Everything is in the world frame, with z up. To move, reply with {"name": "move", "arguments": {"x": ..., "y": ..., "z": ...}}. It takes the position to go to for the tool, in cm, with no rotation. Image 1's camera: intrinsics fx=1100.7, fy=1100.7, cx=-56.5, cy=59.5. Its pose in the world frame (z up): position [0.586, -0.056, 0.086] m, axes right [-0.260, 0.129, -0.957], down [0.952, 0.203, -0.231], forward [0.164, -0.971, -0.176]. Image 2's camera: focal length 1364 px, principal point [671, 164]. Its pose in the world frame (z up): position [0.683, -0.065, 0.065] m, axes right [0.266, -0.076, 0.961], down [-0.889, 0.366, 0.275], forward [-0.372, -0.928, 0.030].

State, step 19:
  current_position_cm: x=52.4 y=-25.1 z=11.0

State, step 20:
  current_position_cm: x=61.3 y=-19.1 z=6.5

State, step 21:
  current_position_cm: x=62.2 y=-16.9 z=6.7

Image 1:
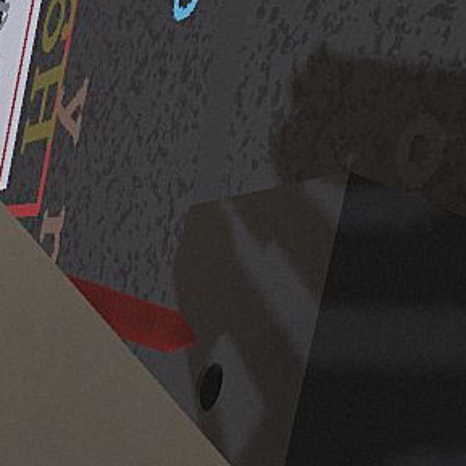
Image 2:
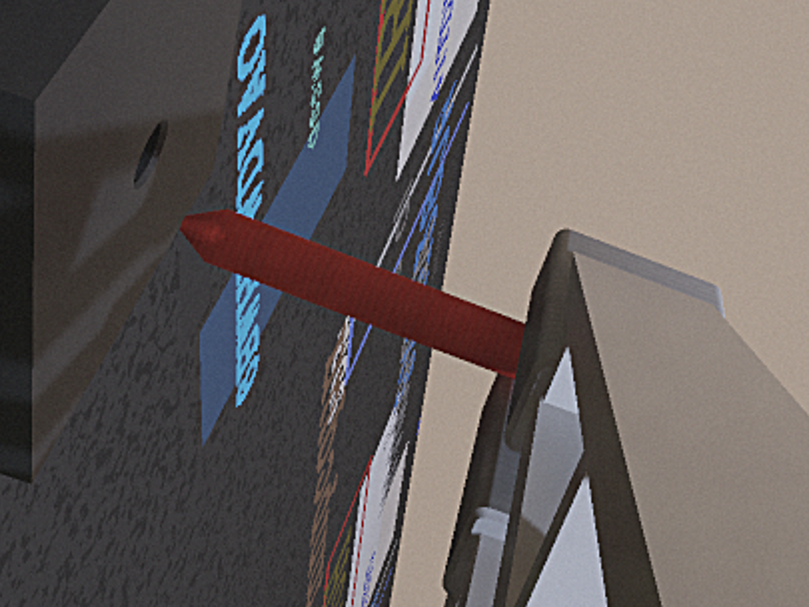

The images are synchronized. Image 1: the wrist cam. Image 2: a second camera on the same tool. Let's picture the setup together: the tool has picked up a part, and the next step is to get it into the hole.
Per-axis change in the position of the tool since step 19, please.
x=9.8 y=8.2 z=-4.3
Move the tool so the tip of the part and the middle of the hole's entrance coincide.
{"name": "move", "arguments": {"x": 62.7, "y": -16.9, "z": 6.3}}
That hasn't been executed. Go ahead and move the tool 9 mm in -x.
{"name": "move", "arguments": {"x": 61.3, "y": -16.9, "z": 6.7}}
